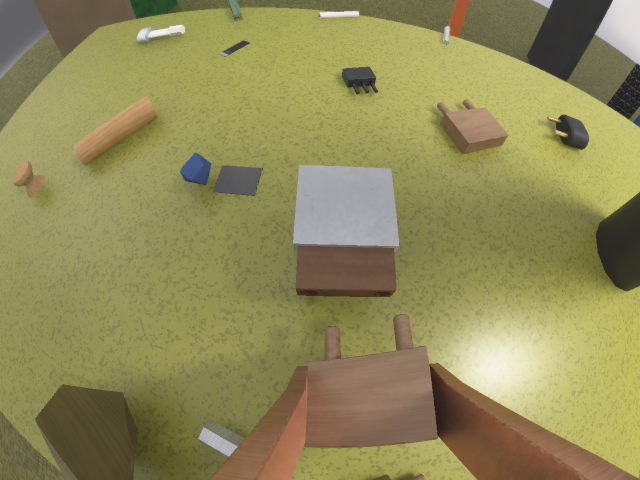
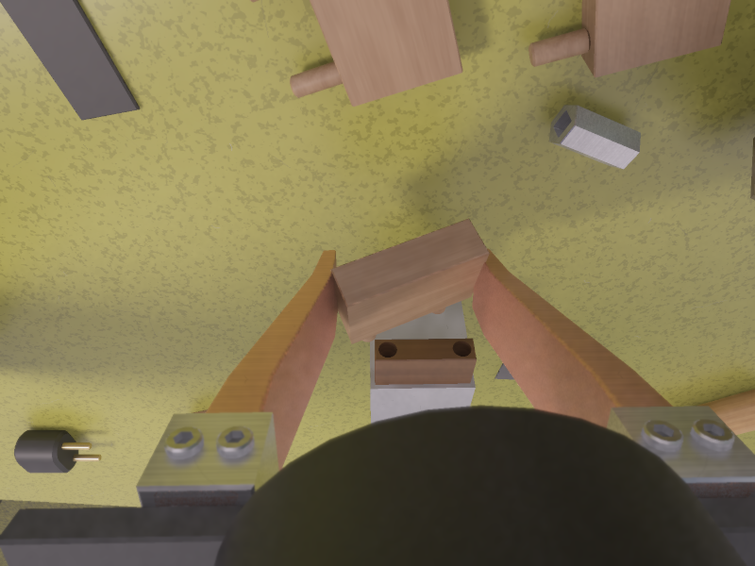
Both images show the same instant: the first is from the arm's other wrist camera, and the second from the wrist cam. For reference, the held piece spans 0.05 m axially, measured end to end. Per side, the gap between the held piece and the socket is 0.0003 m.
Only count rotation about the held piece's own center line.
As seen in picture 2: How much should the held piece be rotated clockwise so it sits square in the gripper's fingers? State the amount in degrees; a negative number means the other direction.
22
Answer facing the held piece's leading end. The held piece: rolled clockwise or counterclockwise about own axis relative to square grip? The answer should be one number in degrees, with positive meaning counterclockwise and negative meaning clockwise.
-22
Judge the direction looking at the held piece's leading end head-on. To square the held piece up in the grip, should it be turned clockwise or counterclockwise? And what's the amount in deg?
counterclockwise, 22°
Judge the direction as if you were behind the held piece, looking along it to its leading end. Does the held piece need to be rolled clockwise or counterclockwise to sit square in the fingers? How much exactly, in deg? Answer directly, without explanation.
clockwise, 22°
